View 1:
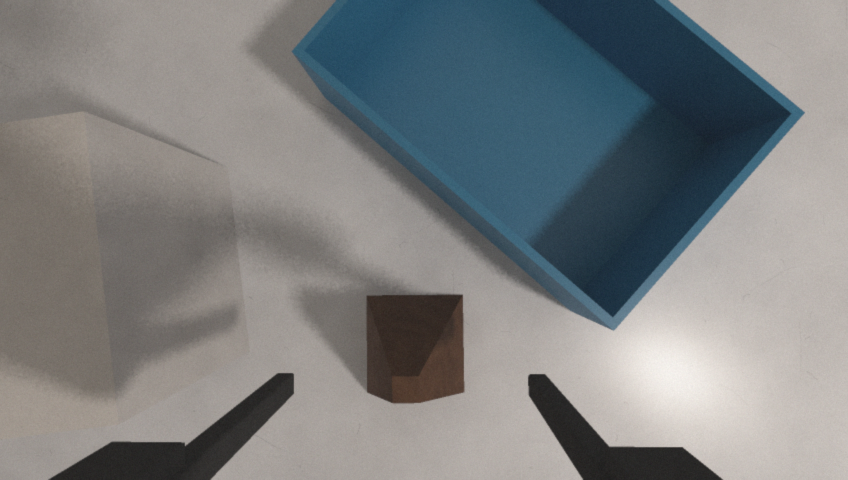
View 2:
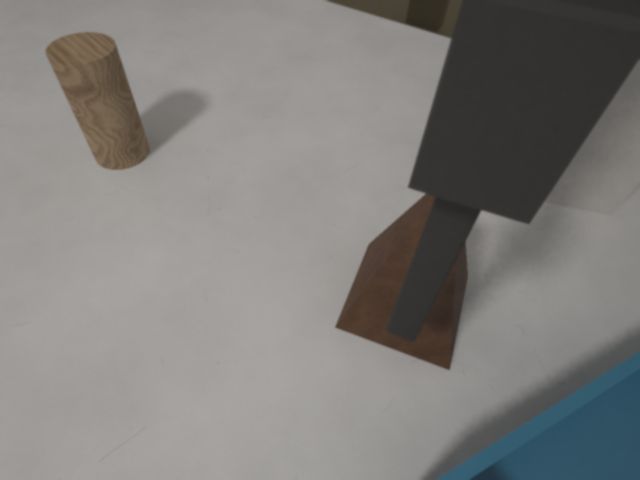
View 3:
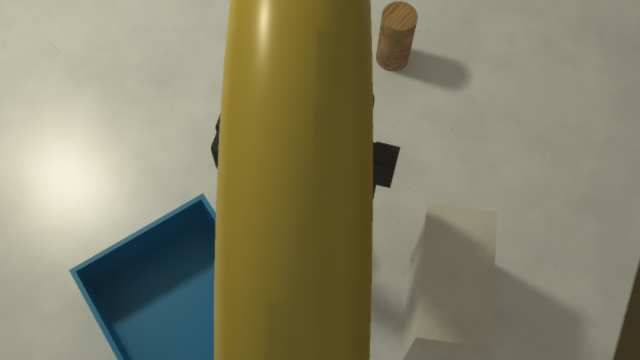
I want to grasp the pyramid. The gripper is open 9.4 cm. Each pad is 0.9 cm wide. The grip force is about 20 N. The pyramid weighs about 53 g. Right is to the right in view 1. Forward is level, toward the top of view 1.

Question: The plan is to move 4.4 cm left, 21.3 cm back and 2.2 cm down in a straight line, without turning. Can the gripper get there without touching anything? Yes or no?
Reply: Yes
